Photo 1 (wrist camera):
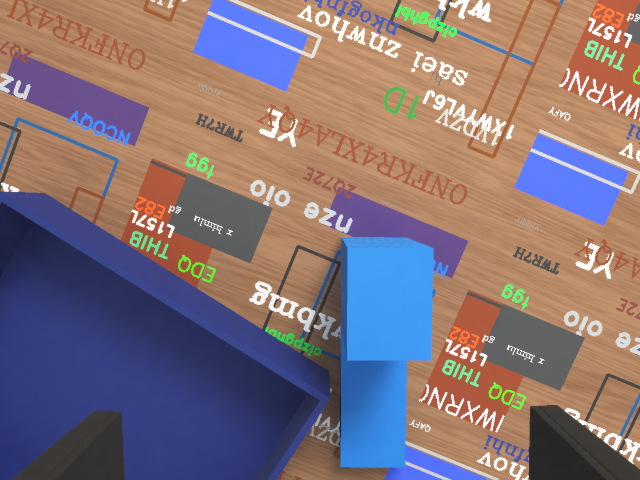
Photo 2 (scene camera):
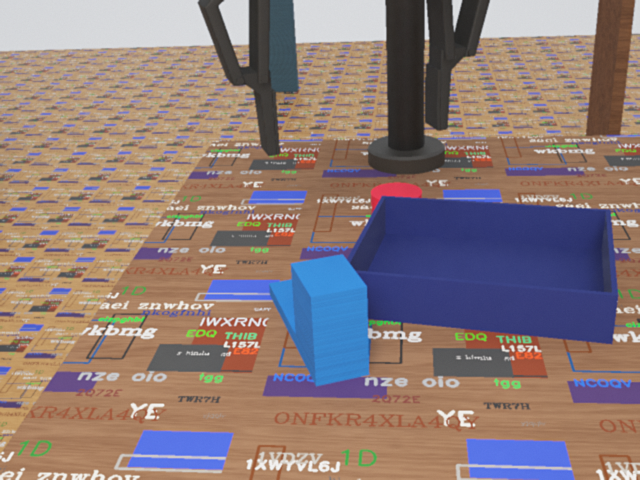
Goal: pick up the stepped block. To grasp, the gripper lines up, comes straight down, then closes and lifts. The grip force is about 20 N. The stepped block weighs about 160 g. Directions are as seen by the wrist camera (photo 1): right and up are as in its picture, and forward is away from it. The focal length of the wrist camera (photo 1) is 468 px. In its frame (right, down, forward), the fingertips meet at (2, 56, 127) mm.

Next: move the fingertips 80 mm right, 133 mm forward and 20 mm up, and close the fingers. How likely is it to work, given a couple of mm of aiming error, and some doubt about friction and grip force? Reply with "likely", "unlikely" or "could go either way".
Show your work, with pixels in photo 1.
Open fingertips: (367, 305) and (565, 302)
Their height above the table: 24 mm
Way in: a finger hits the stepped block at (376, 348).
Answer: unlikely

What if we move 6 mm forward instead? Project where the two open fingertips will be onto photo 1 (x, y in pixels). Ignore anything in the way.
(132, 437) and (519, 433)

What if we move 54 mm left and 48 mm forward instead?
(33, 390) and (326, 386)

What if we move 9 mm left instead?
(92, 446) and (497, 442)

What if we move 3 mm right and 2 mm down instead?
(133, 454) and (537, 450)
